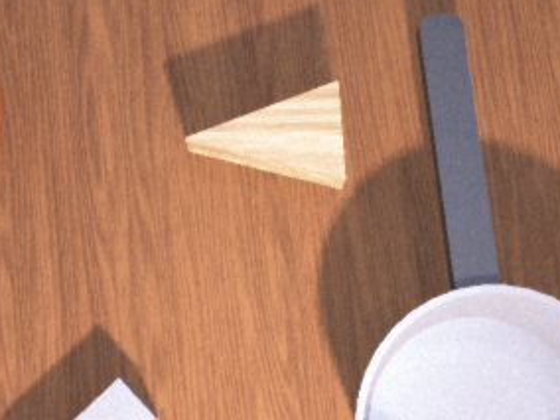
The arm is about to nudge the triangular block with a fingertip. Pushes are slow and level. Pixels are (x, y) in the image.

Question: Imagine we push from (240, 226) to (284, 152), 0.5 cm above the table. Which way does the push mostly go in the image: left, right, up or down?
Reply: up

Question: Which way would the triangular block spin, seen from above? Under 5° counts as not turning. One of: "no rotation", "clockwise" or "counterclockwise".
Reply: no rotation
